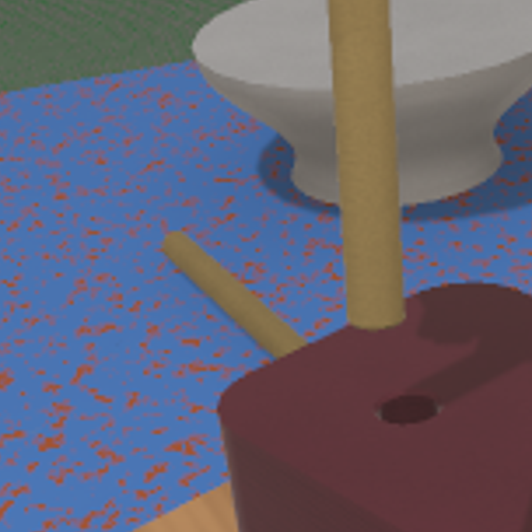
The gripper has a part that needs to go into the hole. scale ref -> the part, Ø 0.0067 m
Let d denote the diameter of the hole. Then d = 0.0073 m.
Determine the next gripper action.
Swing the part's upper end 3° left and 9° toward the camera, pivoting on its lower end. Move the part 2.6 mm right and 0.9 mm away from the camera. Then slide it straight in.
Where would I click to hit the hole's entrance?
x=407, y=405
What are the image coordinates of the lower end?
x=376, y=322
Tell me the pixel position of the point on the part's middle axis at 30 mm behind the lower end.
x=361, y=59
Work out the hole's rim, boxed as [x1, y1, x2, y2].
[377, 390, 438, 421]
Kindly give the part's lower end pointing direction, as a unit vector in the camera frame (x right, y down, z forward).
[0.05, 0.93, 0.36]
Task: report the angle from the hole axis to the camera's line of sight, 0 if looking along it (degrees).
60°
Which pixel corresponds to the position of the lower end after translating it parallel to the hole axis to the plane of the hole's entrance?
x=386, y=411
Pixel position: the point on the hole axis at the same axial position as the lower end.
x=398, y=316
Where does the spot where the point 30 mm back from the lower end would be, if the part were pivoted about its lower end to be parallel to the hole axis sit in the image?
x=348, y=70
